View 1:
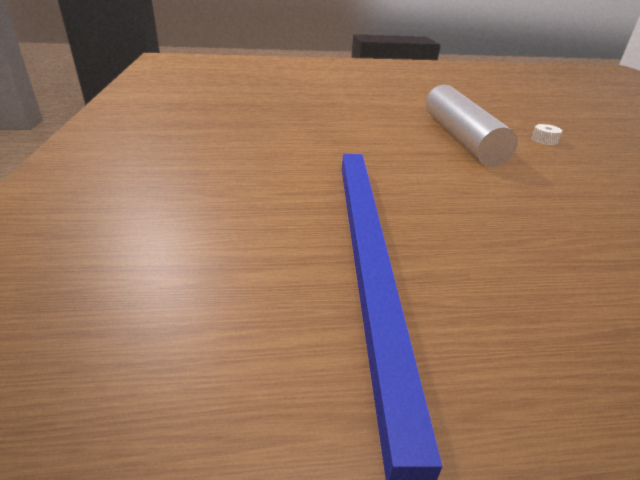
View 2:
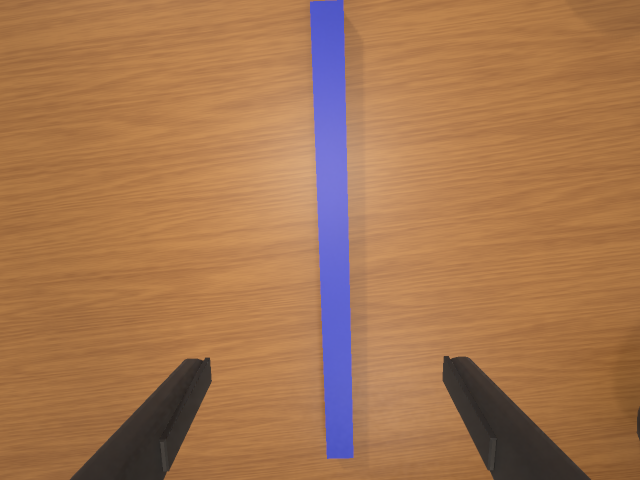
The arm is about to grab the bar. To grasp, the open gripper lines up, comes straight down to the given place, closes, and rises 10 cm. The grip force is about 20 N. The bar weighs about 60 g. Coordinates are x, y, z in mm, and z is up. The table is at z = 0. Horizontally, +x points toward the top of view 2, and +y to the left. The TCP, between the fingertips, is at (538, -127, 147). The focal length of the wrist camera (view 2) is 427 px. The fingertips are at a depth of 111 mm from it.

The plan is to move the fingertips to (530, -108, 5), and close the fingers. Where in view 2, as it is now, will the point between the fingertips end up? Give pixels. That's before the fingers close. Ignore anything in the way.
(292, 258)

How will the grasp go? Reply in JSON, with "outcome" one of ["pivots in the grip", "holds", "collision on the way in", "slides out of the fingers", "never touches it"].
{"outcome": "collision on the way in"}

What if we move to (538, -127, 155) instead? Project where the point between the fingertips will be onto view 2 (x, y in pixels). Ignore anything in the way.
(326, 385)

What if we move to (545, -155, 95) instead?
(399, 281)

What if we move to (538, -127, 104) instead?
(325, 307)

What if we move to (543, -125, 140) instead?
(318, 340)
